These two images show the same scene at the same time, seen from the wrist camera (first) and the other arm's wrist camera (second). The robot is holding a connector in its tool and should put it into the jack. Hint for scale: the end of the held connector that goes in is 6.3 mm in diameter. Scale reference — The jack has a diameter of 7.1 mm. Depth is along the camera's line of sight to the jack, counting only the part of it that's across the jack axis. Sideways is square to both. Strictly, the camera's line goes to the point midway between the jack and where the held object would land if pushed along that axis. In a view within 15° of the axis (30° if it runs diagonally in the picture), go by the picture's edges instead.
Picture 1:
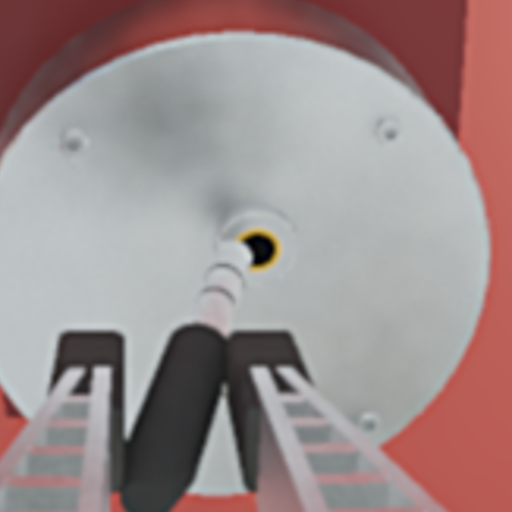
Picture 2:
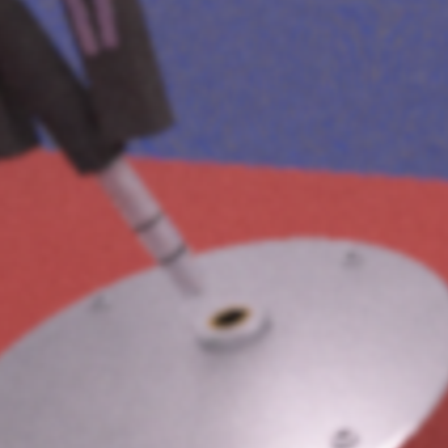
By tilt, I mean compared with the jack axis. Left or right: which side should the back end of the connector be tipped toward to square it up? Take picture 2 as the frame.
Right

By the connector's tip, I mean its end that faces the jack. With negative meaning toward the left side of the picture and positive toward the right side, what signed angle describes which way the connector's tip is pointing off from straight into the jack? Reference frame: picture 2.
+14°

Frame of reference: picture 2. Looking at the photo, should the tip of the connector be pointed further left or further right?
It should be pointed further left.

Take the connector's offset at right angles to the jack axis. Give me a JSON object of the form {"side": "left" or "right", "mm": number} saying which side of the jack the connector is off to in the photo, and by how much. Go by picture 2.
{"side": "left", "mm": 4}

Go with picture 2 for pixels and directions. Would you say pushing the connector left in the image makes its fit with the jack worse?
Yes

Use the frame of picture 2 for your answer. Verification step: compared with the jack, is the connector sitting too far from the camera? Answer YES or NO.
YES

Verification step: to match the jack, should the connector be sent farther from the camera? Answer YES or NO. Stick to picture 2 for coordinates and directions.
NO
